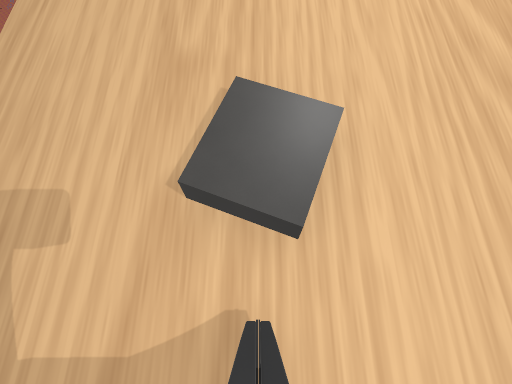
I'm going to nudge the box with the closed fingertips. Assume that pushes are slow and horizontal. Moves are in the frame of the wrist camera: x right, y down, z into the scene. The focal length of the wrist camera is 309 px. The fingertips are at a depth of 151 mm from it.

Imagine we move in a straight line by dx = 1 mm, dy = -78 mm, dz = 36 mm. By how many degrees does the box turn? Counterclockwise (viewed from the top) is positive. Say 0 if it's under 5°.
0
